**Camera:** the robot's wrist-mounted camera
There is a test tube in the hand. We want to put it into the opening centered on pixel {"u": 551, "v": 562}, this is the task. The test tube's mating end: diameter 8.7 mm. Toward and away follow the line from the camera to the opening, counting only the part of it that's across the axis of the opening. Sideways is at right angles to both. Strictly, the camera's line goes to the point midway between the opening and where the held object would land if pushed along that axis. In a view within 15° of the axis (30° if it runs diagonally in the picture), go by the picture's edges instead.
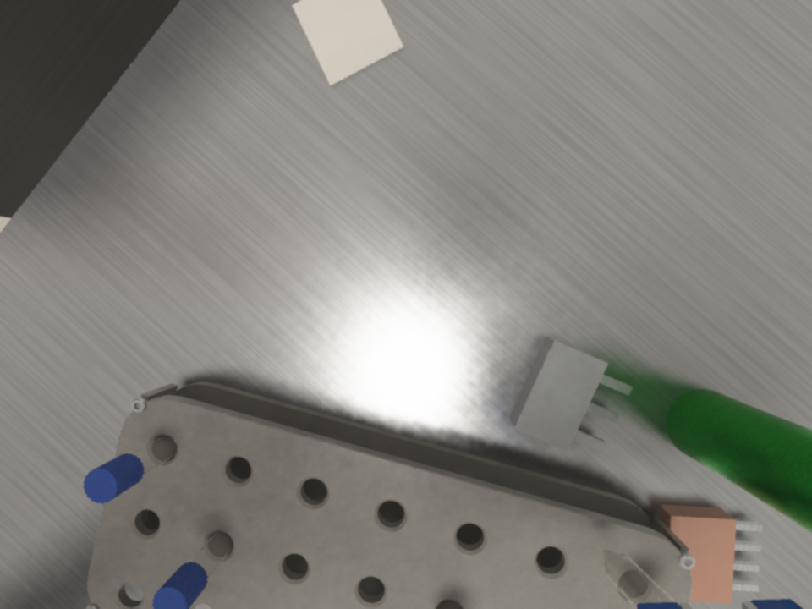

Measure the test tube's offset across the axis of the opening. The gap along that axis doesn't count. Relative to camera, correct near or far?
Far

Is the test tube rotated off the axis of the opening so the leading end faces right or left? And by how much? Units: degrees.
10.0° left

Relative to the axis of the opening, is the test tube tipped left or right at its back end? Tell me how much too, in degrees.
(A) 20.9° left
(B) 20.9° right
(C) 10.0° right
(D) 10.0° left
C
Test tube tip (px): (604, 553)
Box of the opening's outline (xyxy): [537, 548, 565, 575]
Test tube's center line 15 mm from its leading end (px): (635, 584)
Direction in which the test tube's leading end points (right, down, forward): [-0.12, -0.02, 0.99]
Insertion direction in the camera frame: [0.07, -0.03, 1.00]
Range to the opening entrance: 18.2 cm
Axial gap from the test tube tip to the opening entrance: 1.25 cm
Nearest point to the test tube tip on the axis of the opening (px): (562, 586)
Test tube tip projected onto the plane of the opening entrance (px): (590, 531)
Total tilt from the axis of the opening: 10.9°
